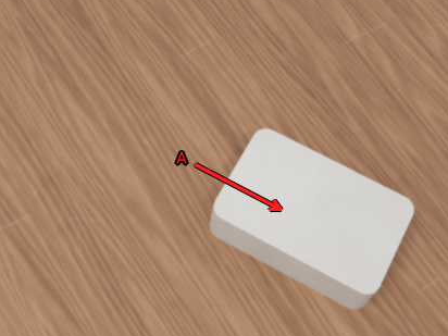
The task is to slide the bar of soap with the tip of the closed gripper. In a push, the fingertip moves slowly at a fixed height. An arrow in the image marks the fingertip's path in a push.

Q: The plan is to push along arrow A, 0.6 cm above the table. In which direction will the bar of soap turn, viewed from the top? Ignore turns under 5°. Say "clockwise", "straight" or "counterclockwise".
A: straight
